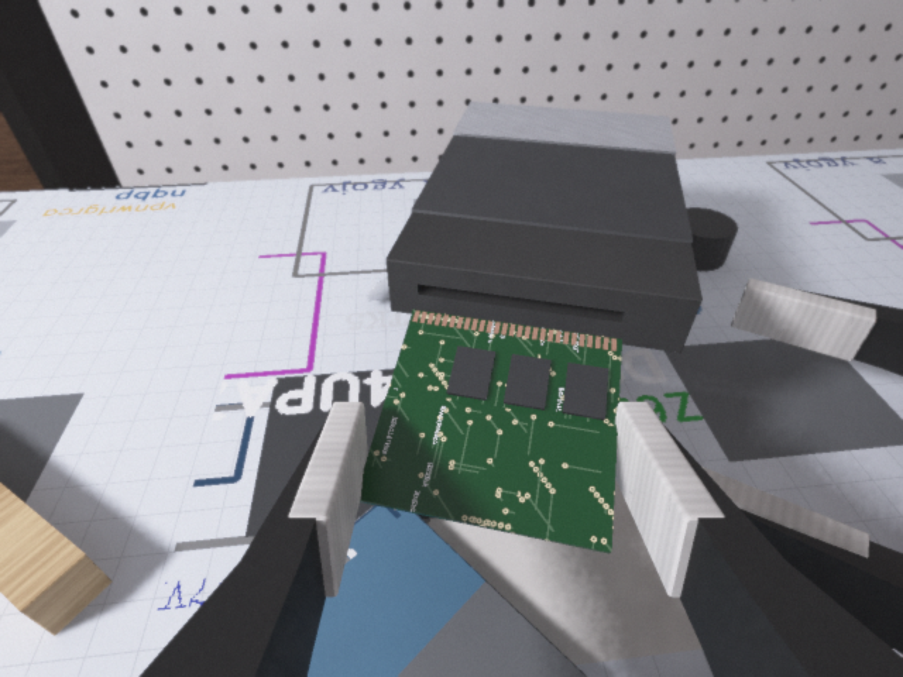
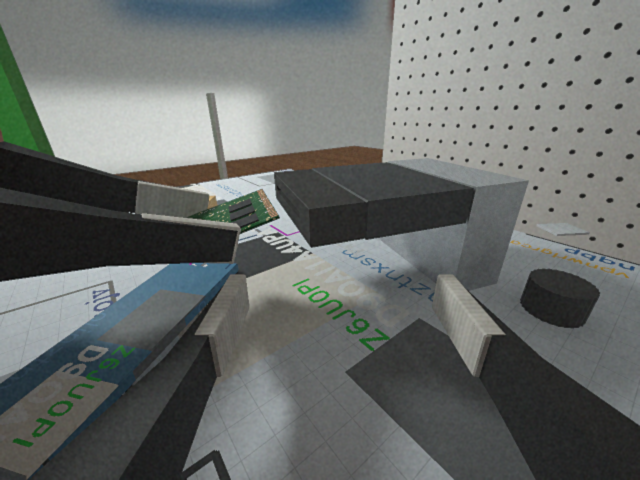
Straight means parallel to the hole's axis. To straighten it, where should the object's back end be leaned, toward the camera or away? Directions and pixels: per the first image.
It should be leaned toward the camera.
